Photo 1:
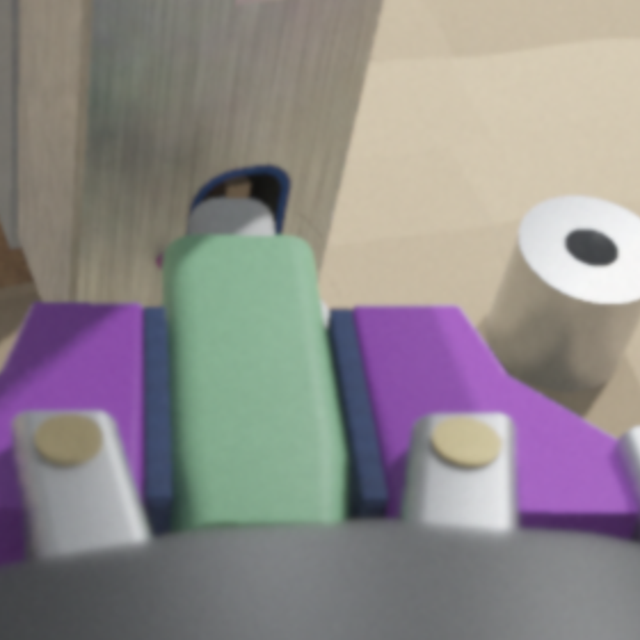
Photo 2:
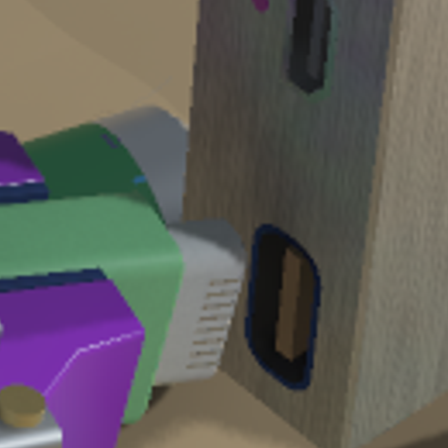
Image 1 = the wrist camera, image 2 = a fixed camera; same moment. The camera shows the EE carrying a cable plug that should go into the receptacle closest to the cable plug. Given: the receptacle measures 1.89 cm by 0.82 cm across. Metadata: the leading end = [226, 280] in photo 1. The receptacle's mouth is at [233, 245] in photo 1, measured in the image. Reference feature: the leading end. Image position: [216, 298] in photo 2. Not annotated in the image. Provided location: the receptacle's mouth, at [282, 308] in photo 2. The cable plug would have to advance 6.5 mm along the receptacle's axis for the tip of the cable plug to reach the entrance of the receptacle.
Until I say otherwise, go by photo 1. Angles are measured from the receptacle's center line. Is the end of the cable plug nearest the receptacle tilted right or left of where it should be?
right

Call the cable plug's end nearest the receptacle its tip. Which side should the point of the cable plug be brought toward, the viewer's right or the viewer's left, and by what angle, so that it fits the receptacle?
The viewer's left, 12°

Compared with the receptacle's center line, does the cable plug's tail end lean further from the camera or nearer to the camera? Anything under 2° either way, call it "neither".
nearer

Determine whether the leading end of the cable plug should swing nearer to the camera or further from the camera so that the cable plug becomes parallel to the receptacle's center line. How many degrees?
18° nearer

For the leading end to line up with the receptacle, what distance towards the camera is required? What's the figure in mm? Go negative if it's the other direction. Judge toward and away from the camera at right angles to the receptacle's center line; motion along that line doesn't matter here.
-3.9

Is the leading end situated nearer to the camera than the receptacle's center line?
yes
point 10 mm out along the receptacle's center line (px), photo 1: [271, 322]
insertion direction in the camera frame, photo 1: [-0.31, -0.73, 0.61]
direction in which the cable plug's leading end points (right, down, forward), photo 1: [-0.01, -0.60, 0.80]
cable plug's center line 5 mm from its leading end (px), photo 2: [173, 303]
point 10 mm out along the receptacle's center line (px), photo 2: [212, 352]
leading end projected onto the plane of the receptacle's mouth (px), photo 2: [261, 271]
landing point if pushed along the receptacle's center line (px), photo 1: [202, 231]

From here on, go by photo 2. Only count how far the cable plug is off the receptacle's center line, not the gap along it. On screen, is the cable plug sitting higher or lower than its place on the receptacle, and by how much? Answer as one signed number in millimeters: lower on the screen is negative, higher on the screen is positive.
+4.4 mm

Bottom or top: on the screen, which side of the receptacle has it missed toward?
top
